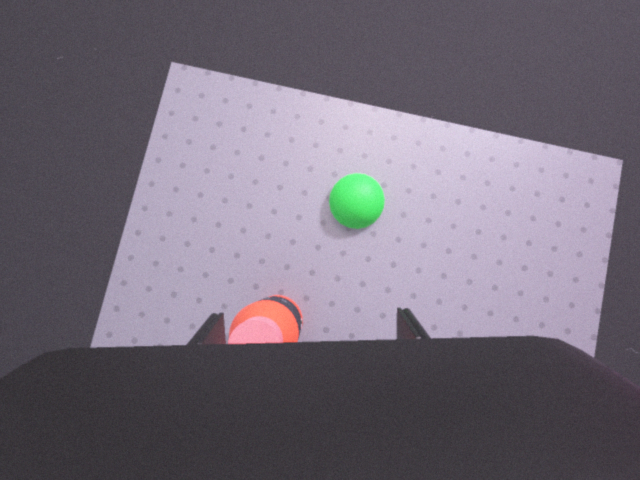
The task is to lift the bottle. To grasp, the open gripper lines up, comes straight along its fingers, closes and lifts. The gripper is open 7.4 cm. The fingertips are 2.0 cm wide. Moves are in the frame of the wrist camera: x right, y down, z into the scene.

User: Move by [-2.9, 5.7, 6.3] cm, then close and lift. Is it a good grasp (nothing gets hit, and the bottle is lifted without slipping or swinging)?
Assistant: No.
